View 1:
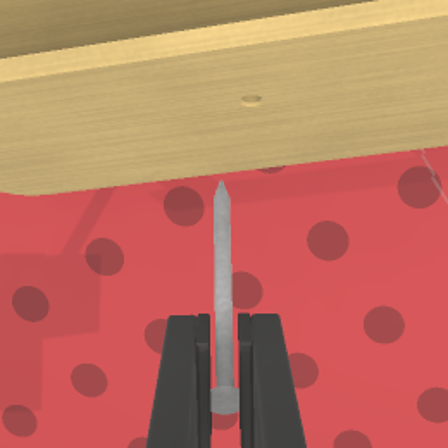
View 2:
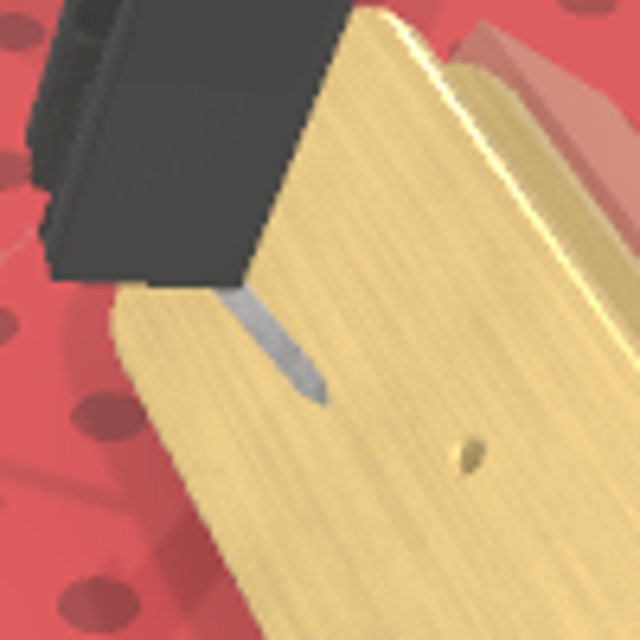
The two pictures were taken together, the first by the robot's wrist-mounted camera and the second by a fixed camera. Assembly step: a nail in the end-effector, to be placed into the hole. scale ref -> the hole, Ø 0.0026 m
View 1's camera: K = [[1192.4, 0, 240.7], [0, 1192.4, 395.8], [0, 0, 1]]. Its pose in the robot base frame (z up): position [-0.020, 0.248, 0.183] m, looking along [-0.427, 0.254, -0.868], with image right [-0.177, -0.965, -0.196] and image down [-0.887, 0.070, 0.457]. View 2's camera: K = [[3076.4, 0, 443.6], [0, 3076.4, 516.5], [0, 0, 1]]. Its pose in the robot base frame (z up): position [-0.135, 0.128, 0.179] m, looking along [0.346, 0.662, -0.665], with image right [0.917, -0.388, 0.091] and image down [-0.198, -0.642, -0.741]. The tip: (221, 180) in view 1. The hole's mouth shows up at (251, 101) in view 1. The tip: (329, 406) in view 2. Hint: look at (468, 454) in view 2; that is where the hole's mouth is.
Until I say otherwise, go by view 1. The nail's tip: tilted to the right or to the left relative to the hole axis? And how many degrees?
0 degrees
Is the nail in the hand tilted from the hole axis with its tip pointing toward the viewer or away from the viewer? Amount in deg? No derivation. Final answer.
away, 20 degrees
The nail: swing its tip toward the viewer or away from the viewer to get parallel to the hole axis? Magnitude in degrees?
toward, 20 degrees
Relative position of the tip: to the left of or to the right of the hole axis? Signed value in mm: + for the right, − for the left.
-4.2
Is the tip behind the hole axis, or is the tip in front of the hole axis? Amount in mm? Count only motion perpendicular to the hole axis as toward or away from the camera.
behind, 4.8 mm
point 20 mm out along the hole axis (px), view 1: (254, 246)
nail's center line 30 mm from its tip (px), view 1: (224, 368)
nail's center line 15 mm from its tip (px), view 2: (243, 303)
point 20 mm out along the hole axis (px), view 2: (280, 366)
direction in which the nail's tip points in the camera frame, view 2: [0.38, 0.46, 0.81]
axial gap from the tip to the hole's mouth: 9.1 mm
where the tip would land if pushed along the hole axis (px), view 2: (411, 444)
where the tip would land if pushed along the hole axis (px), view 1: (220, 117)
